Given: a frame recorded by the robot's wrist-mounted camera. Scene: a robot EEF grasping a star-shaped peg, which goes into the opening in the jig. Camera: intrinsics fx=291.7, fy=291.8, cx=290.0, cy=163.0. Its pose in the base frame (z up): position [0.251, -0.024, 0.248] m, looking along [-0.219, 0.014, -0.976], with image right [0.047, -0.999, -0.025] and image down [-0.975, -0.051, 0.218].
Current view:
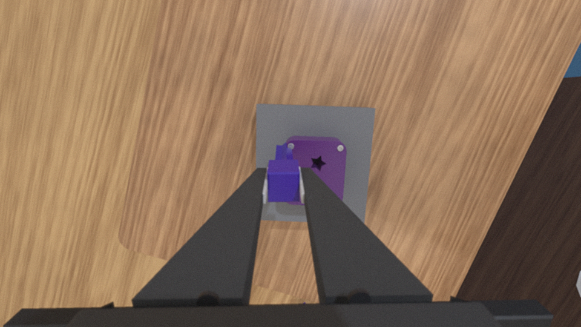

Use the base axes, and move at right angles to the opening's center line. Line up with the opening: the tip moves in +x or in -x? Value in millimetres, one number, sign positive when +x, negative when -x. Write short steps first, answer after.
Move right ≈ 28.2 mm, along [0.05, -1.00, 0.00]
Move down in the image ≈ 11.6 mm, along [-1.00, -0.05, 0.00]
x: 28.2 × 0.05 + 11.6 × -1.0 = -10.2 mm
Final answer: -10.2

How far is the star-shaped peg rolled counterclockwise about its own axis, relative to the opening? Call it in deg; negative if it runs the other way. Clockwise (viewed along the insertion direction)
2

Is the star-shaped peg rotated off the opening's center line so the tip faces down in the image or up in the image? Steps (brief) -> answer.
Tip at (283, 149)
50 mm back along its center line: (283, 169)
If it were straight, that would be at (279, 163)
The difference has a component of 6.5 px down in the image
At about 1.51 px/mm, that's 6.5 / 1.51 = 4.3 mm
Its tail end leans asin(4.3 / 50) = 5° that way, so its tip points up in the image
Final answer: up

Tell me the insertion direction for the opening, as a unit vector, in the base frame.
[0.00, 0.00, -1.00]

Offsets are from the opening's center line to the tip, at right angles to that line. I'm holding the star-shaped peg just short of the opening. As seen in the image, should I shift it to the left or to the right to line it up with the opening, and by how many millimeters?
To the right, 28.2 mm

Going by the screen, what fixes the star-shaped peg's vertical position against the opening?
Bring it lower

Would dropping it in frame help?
Yes

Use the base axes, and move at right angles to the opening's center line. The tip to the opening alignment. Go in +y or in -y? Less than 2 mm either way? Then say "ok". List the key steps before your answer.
Move right ≈ 28.2 mm, along [0.05, -1.00, 0.00]
Move down in the image ≈ 11.6 mm, along [-1.00, -0.05, 0.00]
y: 28.2 × -1.0 + 11.6 × -0.05 = -28.8 mm
Final answer: -y

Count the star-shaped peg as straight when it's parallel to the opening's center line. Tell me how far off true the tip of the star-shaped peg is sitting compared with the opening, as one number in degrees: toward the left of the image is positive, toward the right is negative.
3°

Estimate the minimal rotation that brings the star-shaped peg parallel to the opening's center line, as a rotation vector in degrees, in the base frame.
[-3, 5, 0]
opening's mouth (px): (317, 163)
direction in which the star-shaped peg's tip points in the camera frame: [-0.02, -0.30, 0.95]

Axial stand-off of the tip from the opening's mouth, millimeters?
Can't tell exactly when looking along the axis: about 0 to 16 mm. A look from the side would help.
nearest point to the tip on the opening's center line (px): (318, 163)
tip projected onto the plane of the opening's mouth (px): (283, 149)
